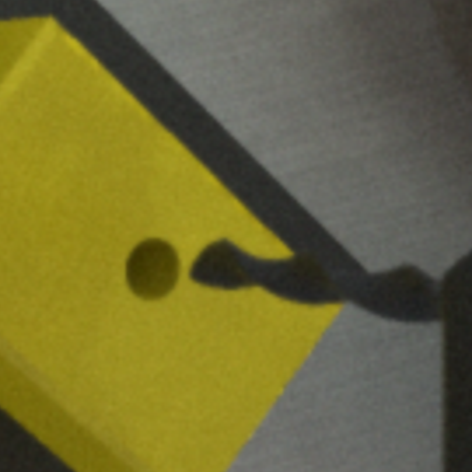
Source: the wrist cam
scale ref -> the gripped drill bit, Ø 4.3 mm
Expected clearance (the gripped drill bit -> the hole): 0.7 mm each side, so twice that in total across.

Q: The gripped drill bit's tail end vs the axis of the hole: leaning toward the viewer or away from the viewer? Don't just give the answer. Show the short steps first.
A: Leading end at [205, 260]
20 mm back along its center line: [372, 287]
If it were straight, that would be at [366, 279]
The difference has a component of 6.7 px away from the viewer
At about 11.09 px/mm, that's 6.7 / 11.09 = 0.6 mm
Its tail end leans asin(0.6 / 20) = 2° that way, so its leading end points toward the viewer
Final answer: Away

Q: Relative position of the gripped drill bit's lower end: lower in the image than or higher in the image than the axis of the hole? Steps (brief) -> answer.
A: Leading end at [205, 260], hole at [152, 269]
Gap along the axis ≈ 8.0 mm
Pushed straight in, it lands at [151, 254]
Its miss has a component of 14.9 px toward the top of the picture
Scale that way ≈ 11.48 px/mm
Offset = 14.9 / 11.48 = 1.3 mm
Final answer: Higher

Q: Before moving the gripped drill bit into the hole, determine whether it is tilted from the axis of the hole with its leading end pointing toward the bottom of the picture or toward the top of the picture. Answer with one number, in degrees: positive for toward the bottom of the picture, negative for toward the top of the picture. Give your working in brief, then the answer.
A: Leading end at [205, 260]
20 mm back along its center line: [372, 287]
If it were straight, that would be at [366, 279]
The difference has a component of 6.8 px toward the bottom of the picture
At about 13.59 px/mm, that's 6.8 / 13.59 = 0.5 mm
Its tail end leans asin(0.5 / 20) = 1° that way, so its leading end points toward the top of the picture
Final answer: -1

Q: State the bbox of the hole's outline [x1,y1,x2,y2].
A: [125, 237, 180, 301]
